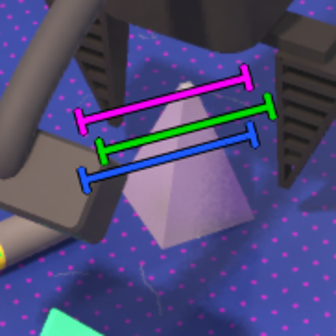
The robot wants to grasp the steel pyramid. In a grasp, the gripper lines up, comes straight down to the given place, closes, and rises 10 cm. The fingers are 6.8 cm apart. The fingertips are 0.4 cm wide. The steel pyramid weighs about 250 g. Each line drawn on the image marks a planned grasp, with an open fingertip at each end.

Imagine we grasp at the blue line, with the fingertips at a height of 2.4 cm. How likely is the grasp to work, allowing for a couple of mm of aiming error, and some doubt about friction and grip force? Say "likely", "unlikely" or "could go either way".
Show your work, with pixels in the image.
Open fingertips: (84, 180) and (252, 134)
Way in: clear.
The fingers overlap it by 3.3 cm from their tips.
Width at the pads: 2.3 cm
Once gripped, the pads press on it about 15° from head-on.
Weight: about 250 g
Center of mass: (186, 171), 0.1 cm horizontally from the middle of where it's gripped
The pads can hold that.
Answer: likely
